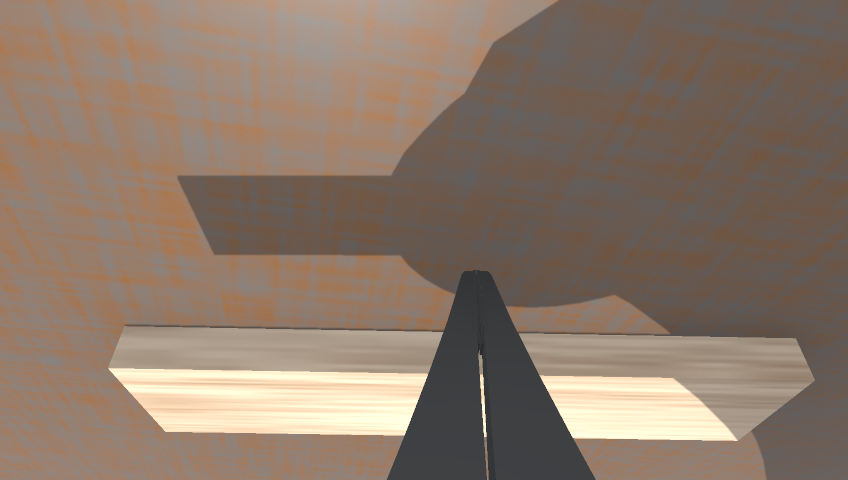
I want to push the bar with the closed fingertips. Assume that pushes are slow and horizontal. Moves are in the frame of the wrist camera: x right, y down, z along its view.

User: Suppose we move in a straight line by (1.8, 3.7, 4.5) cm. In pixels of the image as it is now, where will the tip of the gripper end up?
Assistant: (523, 391)

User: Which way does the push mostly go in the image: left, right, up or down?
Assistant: down

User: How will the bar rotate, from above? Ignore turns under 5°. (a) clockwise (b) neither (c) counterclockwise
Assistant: a
